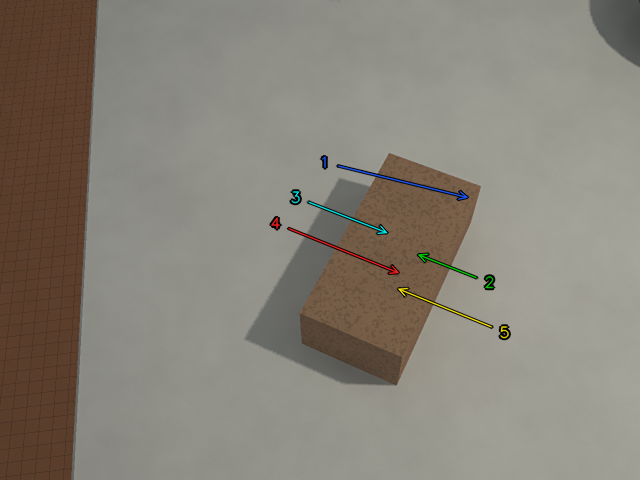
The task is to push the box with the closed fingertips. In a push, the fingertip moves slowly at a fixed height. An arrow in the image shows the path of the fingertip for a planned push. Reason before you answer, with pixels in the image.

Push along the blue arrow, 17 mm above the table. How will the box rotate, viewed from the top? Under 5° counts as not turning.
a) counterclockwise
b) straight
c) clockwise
Center of mass: [392, 263]
Path: [338, 165] to [466, 197]
Looking along the push, its line passes 67 mm left of the center of mass.
Pushing on the left turns it clockwise.
Answer: c
